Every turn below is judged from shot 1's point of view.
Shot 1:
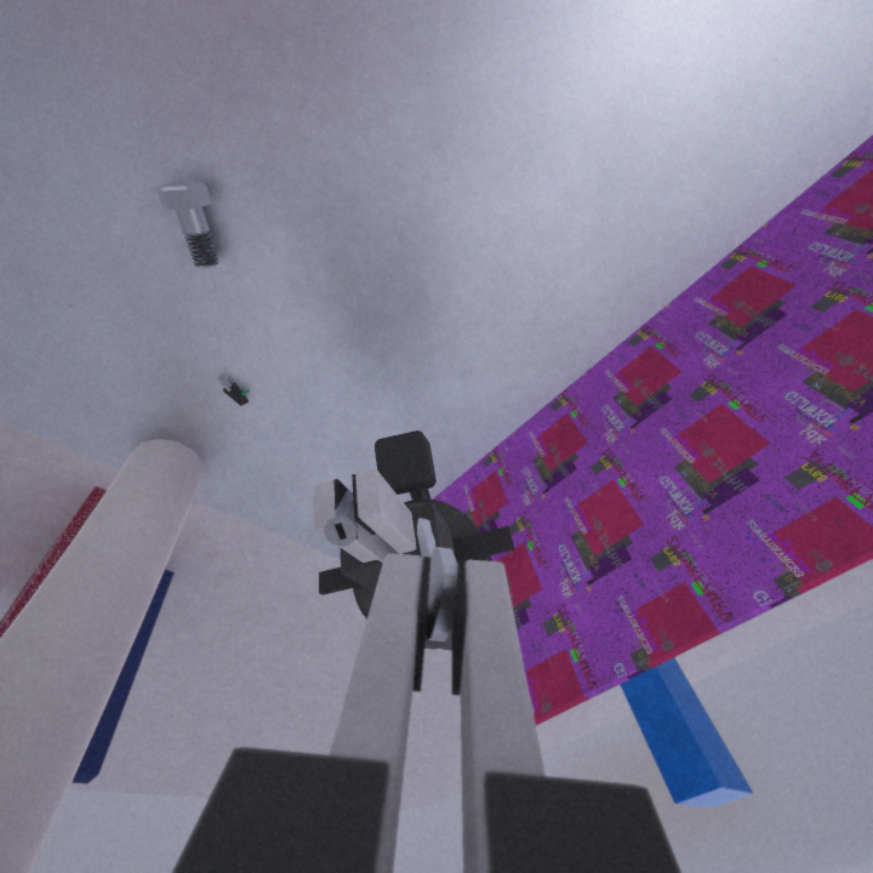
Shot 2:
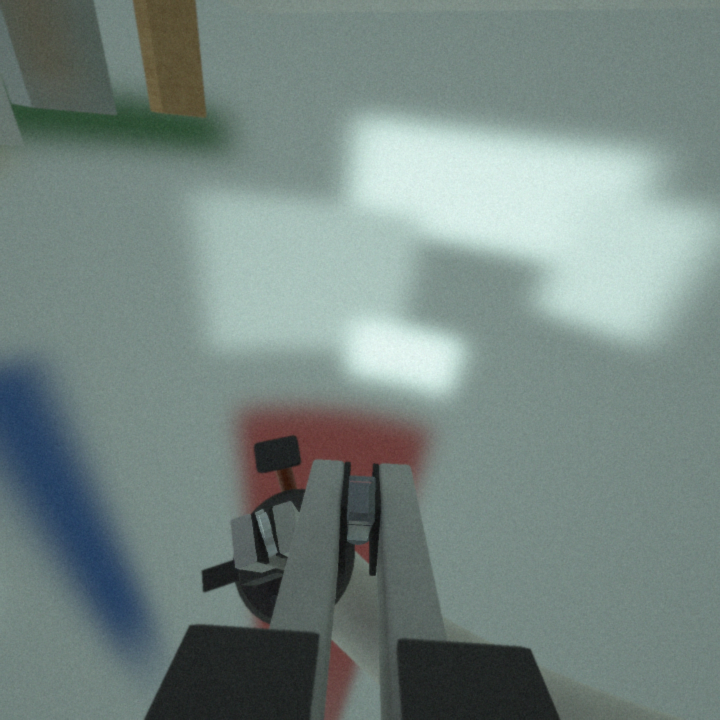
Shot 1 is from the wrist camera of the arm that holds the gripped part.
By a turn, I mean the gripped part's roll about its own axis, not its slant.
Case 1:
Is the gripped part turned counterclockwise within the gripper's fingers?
no
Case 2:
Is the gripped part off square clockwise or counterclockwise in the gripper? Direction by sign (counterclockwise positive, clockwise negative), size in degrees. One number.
-9
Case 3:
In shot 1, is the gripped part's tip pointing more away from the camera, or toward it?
away
